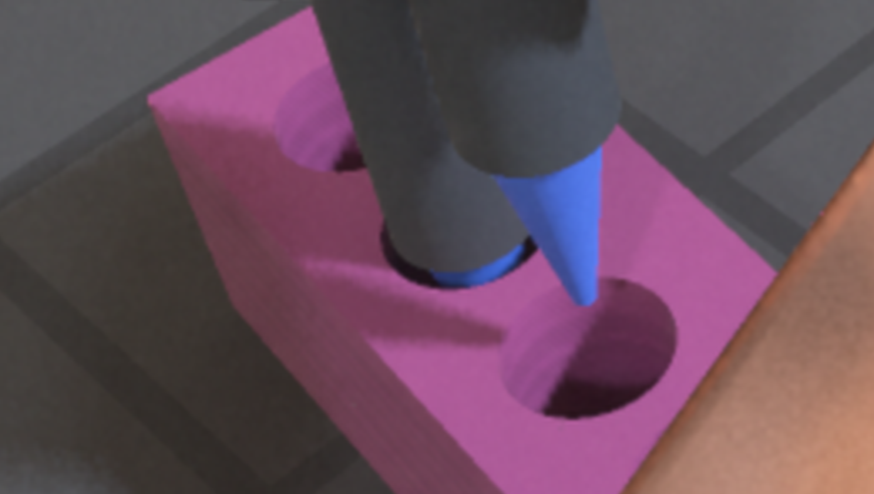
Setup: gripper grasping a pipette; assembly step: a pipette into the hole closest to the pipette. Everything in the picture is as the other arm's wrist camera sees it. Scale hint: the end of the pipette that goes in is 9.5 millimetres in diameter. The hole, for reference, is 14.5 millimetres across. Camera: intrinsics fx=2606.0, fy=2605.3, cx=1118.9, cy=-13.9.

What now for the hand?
It's lined up and straight, so slide it straight in.
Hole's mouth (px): (587, 346)
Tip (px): (584, 297)
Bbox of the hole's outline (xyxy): [497, 277, 677, 418]
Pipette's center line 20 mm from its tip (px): (537, 123)
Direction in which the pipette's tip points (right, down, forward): [0.03, 0.72, 0.69]
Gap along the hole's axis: 0.0075 m
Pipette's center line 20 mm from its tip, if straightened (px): (537, 123)
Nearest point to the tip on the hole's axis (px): (571, 287)
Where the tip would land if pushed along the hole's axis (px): (600, 356)
